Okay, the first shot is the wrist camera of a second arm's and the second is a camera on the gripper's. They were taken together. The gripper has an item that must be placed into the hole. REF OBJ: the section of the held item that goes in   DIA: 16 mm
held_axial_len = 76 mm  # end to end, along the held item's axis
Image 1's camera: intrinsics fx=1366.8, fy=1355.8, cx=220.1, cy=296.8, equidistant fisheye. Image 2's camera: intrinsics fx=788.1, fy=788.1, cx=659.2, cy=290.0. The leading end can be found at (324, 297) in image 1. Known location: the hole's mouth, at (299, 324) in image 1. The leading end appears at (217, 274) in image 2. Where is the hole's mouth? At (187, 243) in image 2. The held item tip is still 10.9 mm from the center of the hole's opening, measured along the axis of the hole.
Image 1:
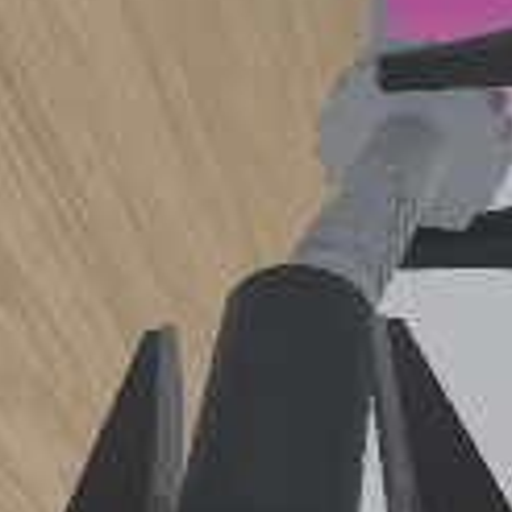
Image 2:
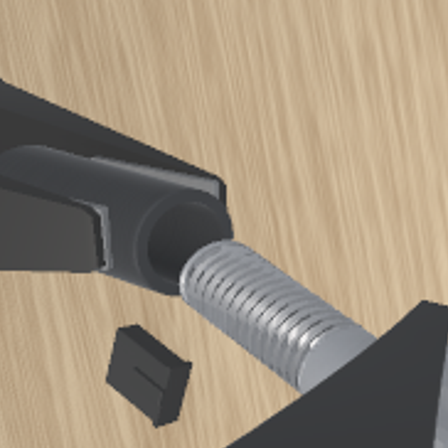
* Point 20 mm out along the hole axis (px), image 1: (313, 244)
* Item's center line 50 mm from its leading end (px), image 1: (395, 175)
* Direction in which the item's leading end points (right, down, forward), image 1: [-0.33, 0.45, -0.83]
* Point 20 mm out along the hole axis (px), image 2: (262, 266)
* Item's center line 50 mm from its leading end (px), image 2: (384, 399)
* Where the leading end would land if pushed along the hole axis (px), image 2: (177, 261)
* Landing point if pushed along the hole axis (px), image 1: (317, 342)
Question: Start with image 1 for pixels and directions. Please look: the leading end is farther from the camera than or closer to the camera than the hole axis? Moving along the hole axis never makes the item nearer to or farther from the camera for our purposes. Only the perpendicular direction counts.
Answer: Farther
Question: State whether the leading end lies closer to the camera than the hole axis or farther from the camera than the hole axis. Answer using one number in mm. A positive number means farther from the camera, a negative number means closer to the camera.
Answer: +2.9
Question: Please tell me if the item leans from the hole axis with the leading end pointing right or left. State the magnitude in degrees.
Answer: Left, 11 degrees
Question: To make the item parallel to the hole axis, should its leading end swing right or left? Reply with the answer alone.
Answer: Right
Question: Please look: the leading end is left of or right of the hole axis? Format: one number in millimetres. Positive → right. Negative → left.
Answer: +3.0
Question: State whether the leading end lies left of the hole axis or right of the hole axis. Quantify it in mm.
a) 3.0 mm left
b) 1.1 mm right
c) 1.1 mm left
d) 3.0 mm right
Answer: d
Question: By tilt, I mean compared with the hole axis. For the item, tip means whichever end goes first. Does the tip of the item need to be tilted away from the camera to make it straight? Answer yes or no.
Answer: yes
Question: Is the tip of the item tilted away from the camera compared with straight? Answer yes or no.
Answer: no
